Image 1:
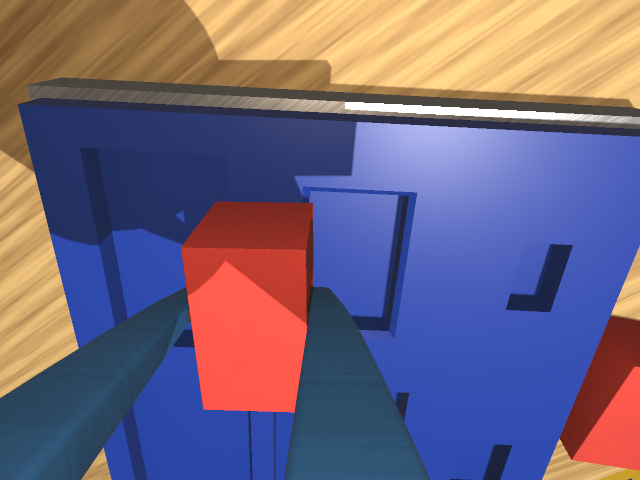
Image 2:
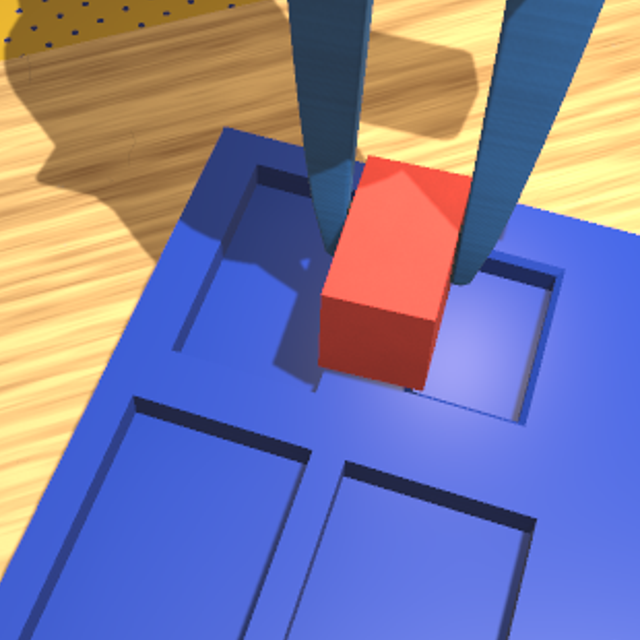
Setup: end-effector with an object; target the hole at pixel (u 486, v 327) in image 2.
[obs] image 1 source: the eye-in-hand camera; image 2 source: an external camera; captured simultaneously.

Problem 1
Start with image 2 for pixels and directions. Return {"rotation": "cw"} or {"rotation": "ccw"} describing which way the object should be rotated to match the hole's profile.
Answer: {"rotation": "cw"}
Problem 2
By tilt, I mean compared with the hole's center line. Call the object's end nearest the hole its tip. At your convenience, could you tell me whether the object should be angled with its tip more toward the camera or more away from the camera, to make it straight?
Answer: Away
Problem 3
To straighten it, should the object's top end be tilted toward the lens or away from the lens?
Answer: Toward the lens, 2 degrees.
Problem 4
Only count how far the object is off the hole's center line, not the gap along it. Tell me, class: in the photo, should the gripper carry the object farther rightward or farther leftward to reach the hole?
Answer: It should carry it farther rightward.
